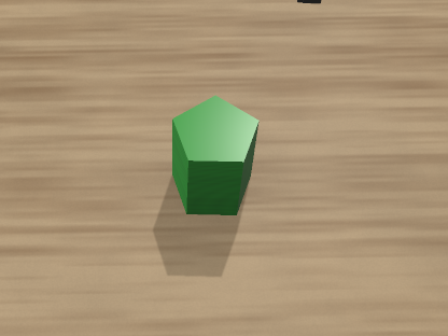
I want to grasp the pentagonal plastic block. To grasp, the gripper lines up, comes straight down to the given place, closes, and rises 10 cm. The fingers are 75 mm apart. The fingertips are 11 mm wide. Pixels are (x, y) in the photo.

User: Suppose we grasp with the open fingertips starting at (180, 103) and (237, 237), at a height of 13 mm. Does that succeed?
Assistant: Yes
